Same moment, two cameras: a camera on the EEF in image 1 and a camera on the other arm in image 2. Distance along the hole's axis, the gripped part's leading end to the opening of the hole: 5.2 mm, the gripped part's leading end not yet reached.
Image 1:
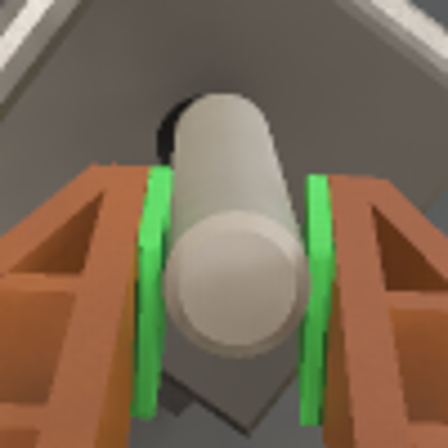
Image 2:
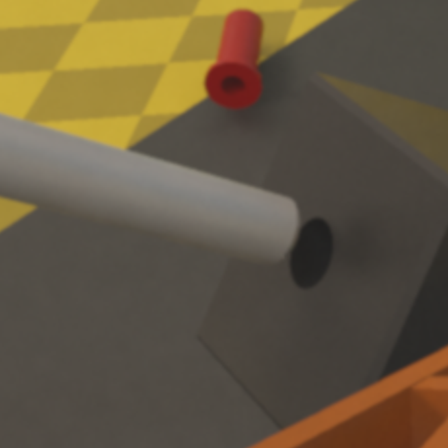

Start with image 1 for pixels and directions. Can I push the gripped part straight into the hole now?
Not yet. Swing the gripped part's tail end 2° right and 5° down in the image, pivoting on its tip. Shift the gripped part 2 mm left and 2 mm down in the image. Then guide it straight in.
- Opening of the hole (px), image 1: (204, 143)
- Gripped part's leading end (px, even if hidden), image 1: (222, 139)
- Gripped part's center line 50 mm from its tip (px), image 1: (230, 219)
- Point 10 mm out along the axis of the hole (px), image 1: (209, 164)
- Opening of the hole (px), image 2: (311, 253)
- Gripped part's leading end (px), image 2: (284, 233)
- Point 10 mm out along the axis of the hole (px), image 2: (245, 240)
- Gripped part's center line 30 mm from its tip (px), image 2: (58, 171)
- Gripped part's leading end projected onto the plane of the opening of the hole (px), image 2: (318, 240)
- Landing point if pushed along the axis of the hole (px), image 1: (219, 128)
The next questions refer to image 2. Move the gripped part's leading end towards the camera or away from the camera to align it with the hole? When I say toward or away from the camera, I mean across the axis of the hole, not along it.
Away
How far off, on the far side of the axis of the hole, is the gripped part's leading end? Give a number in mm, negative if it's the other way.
-1
